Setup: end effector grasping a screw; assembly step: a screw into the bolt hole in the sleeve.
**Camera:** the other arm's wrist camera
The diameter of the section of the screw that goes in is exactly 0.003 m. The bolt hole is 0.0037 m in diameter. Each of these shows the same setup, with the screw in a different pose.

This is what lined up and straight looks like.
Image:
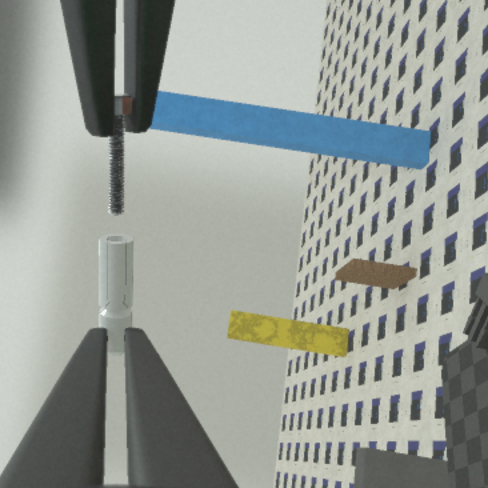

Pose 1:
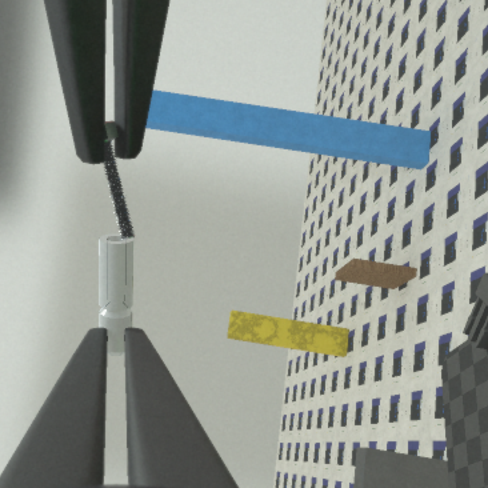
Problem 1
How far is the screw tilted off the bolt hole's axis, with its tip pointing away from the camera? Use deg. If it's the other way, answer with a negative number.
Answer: -11.8
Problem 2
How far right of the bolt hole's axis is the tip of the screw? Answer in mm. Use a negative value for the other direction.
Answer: 2.2
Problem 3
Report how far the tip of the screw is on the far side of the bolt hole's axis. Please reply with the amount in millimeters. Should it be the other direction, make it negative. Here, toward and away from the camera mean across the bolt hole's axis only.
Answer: -2.7
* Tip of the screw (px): (128, 238)
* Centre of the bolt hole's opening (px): (116, 238)
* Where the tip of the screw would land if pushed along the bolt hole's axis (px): (128, 243)

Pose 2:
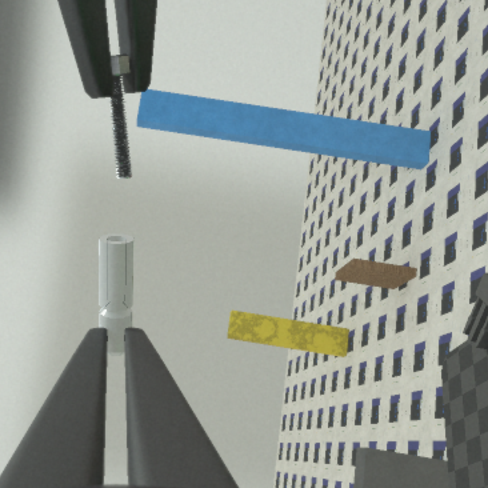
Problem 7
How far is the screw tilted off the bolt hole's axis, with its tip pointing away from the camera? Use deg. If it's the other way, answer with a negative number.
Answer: -2.1
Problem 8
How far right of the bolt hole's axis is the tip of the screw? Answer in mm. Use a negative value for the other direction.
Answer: 1.5
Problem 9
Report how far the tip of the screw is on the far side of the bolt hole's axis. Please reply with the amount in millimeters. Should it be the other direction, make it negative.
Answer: 1.5
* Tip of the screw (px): (124, 177)
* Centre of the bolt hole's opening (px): (116, 238)
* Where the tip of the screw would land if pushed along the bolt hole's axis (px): (124, 236)

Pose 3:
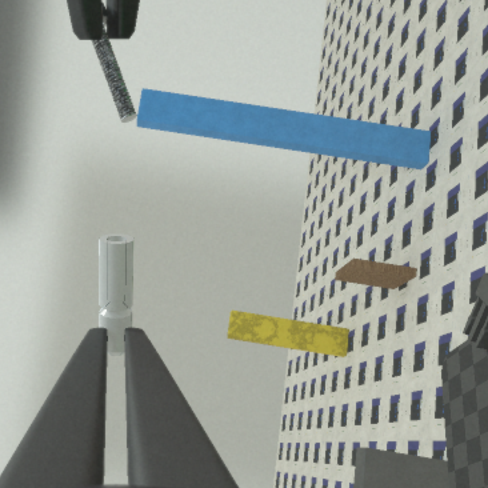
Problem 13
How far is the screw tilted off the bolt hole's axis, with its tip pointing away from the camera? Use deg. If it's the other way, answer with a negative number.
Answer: -27.8
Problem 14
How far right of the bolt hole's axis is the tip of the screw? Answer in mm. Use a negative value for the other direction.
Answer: 2.2
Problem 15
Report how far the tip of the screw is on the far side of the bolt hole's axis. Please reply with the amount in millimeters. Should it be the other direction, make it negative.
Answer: -2.8
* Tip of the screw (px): (129, 118)
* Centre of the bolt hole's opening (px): (116, 238)
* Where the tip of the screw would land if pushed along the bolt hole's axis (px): (127, 243)

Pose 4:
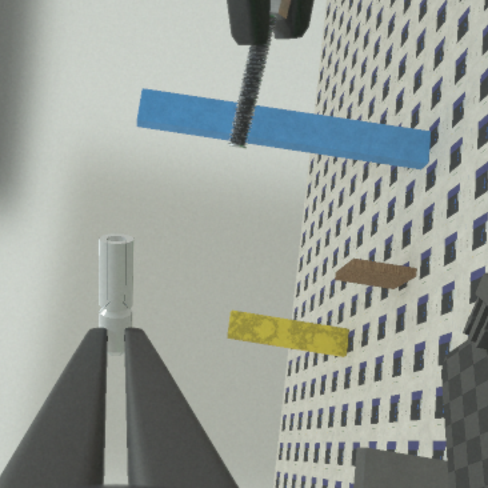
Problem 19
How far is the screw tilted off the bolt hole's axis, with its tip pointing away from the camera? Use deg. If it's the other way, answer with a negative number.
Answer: -9.9
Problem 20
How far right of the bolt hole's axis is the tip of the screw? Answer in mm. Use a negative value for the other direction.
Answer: 19.1
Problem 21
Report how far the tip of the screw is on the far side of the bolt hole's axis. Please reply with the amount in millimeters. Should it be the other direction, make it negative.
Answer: -19.1
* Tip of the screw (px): (236, 146)
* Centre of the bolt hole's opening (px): (116, 238)
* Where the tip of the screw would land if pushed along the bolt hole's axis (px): (226, 277)
